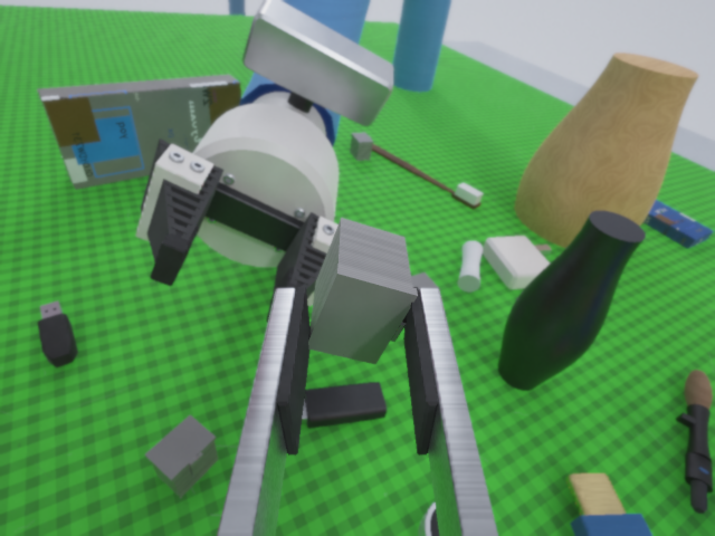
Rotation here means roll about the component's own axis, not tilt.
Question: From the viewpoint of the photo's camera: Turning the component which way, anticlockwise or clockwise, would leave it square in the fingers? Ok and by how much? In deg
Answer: Anticlockwise, 20°
